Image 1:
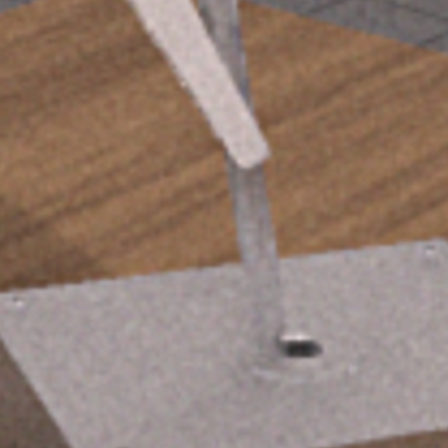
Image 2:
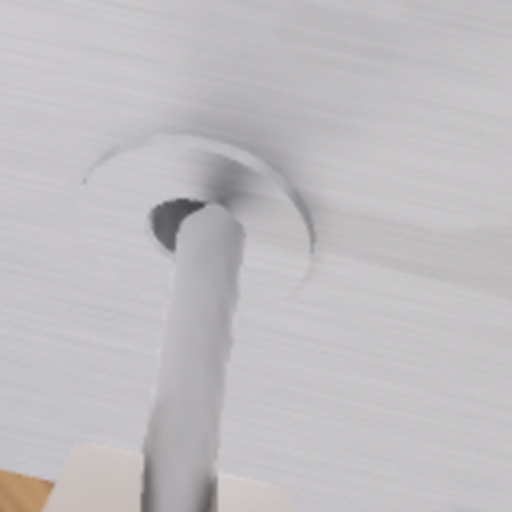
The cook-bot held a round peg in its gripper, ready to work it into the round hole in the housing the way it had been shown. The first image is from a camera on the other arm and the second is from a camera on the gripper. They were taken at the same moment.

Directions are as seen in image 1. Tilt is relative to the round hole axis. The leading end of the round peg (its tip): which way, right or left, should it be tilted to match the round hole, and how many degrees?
Left, 11°
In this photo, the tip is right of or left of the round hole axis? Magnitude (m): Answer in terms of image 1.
left, 0.004 m
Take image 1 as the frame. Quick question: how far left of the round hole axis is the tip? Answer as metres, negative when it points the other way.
+0.004
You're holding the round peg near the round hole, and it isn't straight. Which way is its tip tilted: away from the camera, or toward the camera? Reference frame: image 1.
toward
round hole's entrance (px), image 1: x=299, y=346
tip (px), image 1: x=273, y=343
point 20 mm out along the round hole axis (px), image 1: x=305, y=225
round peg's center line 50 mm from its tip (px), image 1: x=221, y=24
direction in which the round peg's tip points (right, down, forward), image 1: [0.10, 0.91, 0.41]
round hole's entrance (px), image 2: x=192, y=233
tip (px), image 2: x=215, y=211
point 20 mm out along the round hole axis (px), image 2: x=134, y=421
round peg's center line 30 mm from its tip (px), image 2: x=177, y=472
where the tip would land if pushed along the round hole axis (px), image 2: x=216, y=208
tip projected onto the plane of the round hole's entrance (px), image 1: x=273, y=345
